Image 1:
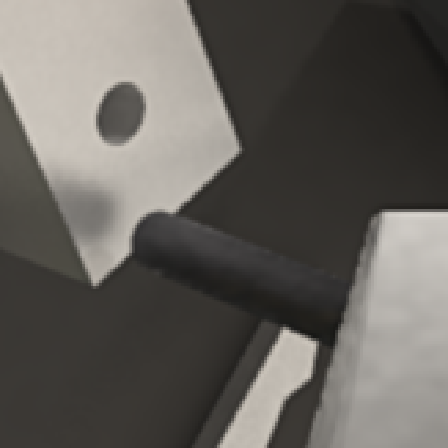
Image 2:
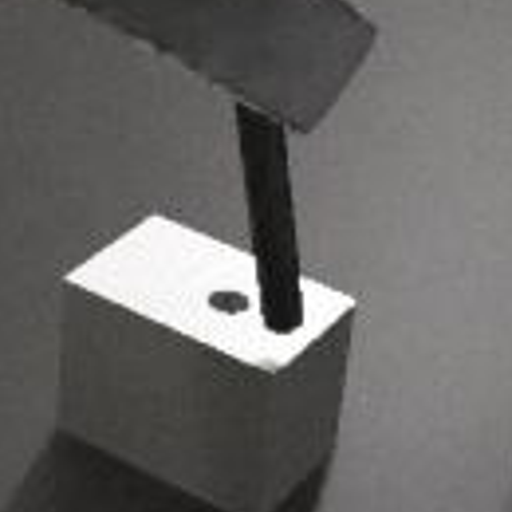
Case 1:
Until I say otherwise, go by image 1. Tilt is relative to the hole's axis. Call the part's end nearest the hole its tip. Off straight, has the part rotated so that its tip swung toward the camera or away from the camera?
Away from the camera
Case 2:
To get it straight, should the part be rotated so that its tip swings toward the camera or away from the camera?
Toward the camera
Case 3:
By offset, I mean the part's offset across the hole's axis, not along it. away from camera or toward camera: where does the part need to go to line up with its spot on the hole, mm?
toward camera, 5 mm
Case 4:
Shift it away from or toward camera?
Toward
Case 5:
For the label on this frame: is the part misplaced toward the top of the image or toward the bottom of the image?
Bottom
